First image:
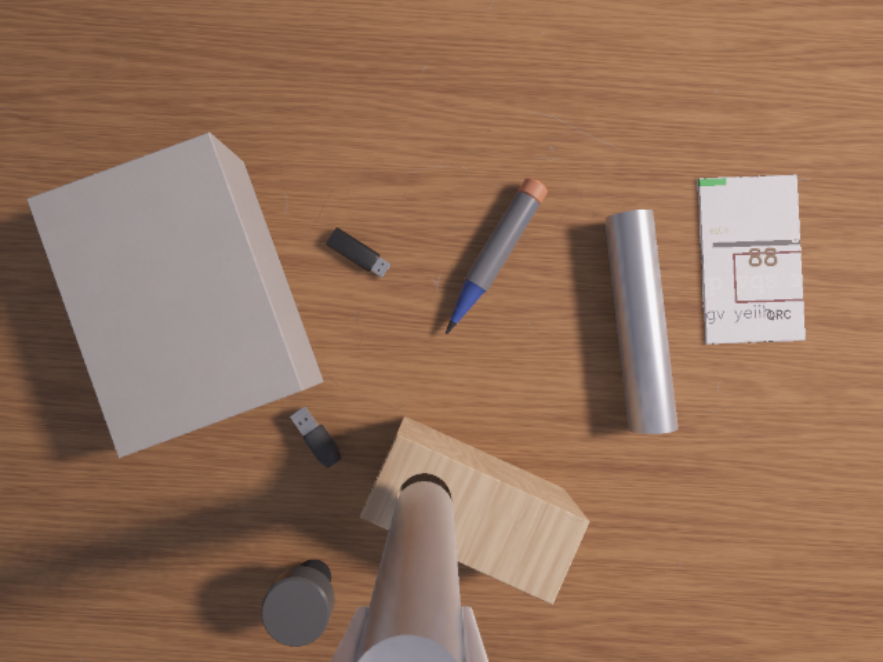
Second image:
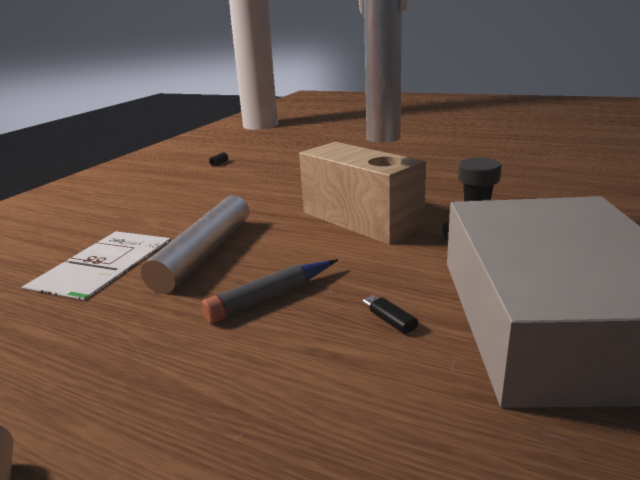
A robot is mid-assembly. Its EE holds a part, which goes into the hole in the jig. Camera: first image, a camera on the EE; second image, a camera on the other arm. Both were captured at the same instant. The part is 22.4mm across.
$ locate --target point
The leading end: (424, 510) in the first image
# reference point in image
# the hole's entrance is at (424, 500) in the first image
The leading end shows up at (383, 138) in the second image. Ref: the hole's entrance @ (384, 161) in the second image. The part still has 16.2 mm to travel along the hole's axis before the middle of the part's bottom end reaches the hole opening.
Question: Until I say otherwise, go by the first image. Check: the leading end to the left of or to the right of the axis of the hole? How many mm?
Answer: Right, 0.2 mm
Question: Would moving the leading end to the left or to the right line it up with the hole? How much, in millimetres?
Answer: Left, 0.2 mm
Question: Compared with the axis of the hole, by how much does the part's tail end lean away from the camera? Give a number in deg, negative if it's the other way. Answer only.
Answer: 0
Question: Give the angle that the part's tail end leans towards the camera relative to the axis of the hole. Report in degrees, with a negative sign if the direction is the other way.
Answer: 0
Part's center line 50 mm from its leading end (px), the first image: (419, 567)
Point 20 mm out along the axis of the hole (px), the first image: (422, 517)
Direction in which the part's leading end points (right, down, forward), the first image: [0.00, 0.02, 1.00]
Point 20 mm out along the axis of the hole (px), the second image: (384, 132)
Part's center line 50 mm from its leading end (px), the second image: (383, 58)
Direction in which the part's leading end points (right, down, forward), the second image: [0.06, 0.90, 0.43]
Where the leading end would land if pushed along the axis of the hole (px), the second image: (383, 161)
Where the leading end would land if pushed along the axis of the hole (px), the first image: (425, 497)
